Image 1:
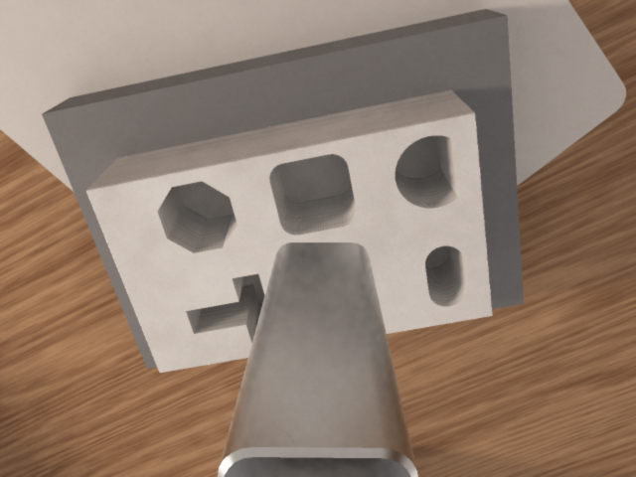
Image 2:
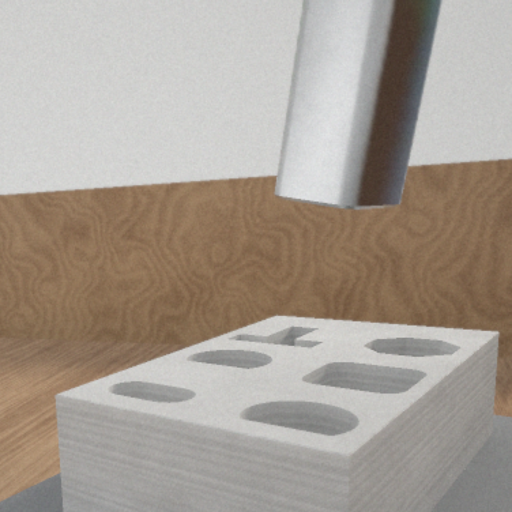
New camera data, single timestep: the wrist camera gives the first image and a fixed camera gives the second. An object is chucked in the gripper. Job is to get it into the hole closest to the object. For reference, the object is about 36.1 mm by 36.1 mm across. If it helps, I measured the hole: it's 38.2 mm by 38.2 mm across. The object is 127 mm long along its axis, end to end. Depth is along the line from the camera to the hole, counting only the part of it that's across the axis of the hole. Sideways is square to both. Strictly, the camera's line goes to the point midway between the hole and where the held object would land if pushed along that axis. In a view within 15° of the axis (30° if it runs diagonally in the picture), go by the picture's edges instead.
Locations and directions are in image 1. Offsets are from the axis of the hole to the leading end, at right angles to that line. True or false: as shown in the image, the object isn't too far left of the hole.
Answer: True
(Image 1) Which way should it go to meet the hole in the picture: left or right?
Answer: Left
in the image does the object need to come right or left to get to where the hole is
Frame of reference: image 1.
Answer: left
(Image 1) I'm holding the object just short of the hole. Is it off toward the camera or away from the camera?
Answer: It's off away from the camera.
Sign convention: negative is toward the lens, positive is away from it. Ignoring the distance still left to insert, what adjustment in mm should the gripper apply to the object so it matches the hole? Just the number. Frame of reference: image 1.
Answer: -11.2
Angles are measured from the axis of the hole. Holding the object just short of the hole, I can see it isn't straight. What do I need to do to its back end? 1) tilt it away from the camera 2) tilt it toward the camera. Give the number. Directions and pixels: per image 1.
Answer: 1
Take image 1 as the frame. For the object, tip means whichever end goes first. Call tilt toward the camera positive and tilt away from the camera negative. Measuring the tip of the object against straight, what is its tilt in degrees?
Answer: -9°
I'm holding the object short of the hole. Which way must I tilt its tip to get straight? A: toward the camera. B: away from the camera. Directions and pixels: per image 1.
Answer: A
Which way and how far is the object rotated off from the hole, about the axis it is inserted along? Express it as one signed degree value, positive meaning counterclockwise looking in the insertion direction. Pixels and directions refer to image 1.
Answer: -11°
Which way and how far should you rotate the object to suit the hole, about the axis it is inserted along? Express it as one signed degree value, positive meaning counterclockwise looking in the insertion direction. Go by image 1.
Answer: +11°
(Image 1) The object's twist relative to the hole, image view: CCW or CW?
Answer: CW
